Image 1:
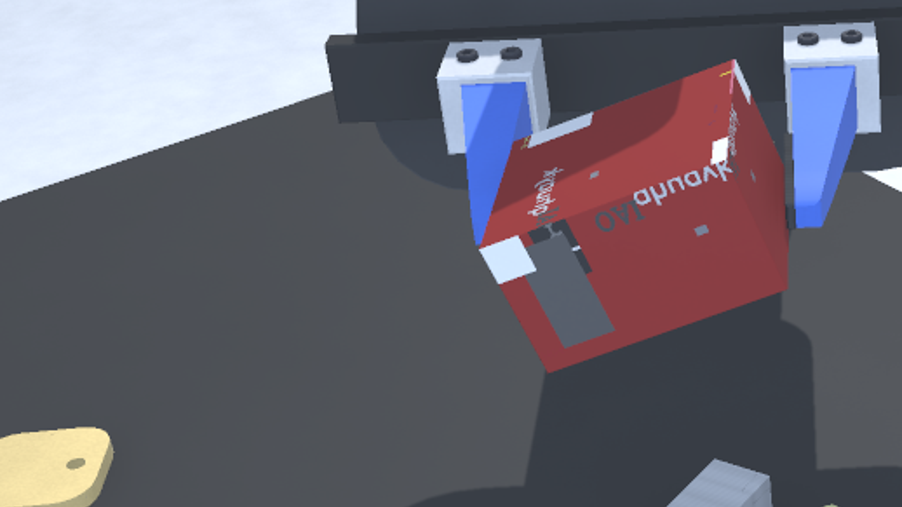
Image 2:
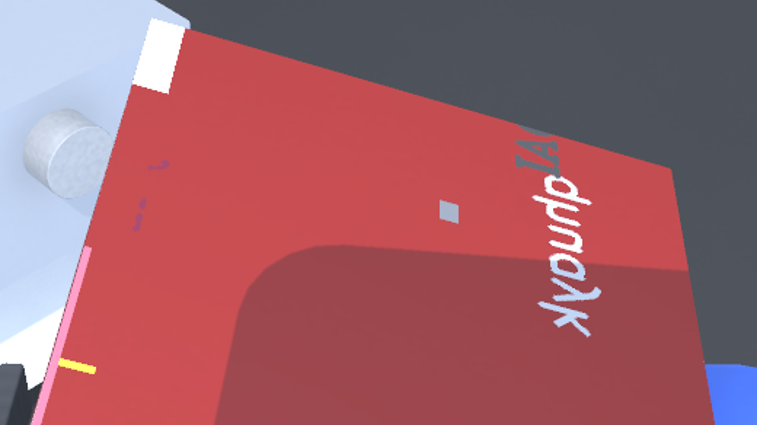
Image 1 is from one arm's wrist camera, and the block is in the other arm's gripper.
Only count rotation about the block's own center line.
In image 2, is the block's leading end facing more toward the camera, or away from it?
away

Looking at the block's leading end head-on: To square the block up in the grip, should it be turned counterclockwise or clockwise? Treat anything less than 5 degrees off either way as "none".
clockwise

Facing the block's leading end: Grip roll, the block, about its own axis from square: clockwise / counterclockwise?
counterclockwise
